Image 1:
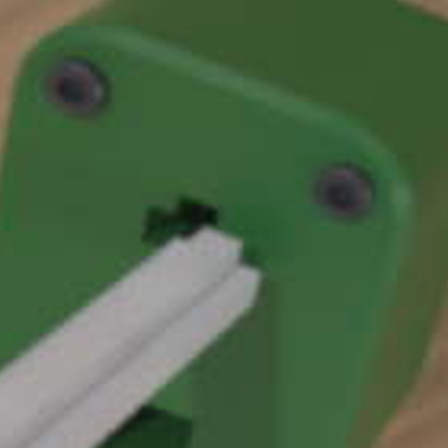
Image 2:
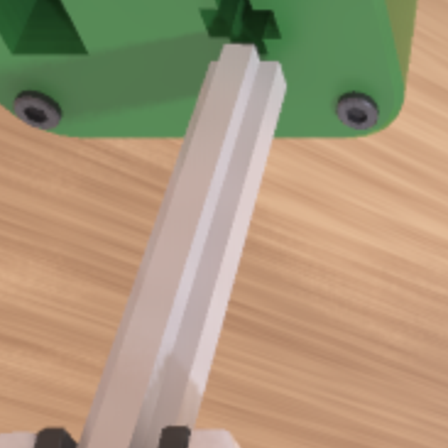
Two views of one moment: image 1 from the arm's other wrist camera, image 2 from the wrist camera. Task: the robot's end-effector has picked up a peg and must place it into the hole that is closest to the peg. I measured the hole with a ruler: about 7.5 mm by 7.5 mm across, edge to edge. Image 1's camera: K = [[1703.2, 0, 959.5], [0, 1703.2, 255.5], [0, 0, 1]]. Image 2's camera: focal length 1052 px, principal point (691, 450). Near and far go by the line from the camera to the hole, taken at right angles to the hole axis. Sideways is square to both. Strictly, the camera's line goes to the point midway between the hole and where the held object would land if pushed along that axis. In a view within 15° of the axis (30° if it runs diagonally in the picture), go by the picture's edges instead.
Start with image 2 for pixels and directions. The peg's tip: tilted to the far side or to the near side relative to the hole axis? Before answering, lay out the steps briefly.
Tip at (249, 74)
30 mm back along its center line: (187, 275)
If it were straight, that would be at (193, 288)
The difference has a component of 10.4 px to the near side
At about 6.79 px/mm, that's 10.4 / 6.79 = 1.5 mm
Its tail end leans asin(1.5 / 30) = 3° that way, so its tip points to the far side
Answer: far side

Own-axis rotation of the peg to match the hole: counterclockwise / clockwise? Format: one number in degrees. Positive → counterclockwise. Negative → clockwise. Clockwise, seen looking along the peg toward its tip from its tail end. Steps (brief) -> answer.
Across its tip, its midline runs from (215, 73) to (282, 74)
Matched to the hole, that would run from (215, 73) to (282, 74)
So it's rolled about 0°
Answer: 0

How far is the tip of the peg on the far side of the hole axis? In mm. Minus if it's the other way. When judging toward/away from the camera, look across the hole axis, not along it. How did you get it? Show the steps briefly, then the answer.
Image 2: tip at (249, 74), hole at (240, 24)
Image 1: tip at (214, 271), hole at (190, 240)
Let g be the gap along the axis, d the offset away from image 2's camera, and s the offset to the right in image 2
s ≈ 2.0 mm
In image 2 it looks 4.5 mm out along the axis: 0.64 g + 0.77 d - 0.01 s = 4.5
In image 1 it looks 3.0 mm across the axis (down is positive): 1.0 d + 0.01 s = 3.0
Solving: g = 3.5 mm, d = 3.0 mm
Answer: 3.0

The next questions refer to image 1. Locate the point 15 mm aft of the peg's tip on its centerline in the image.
(109, 358)

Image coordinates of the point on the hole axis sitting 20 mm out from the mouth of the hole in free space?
(60, 359)

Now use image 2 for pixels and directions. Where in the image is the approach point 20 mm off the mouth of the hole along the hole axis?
(204, 156)

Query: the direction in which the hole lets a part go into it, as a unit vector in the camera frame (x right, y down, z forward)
[-0.05, -0.85, 0.53]

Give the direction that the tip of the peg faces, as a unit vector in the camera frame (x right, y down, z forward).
[-0.06, -0.81, 0.58]

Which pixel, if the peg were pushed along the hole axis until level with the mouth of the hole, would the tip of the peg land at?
(254, 53)

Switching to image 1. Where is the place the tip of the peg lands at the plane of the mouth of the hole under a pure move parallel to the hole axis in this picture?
(233, 252)

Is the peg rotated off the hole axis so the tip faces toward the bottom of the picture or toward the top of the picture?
down

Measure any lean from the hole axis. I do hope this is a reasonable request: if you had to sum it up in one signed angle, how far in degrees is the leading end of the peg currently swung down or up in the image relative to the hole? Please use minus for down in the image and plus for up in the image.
-3°
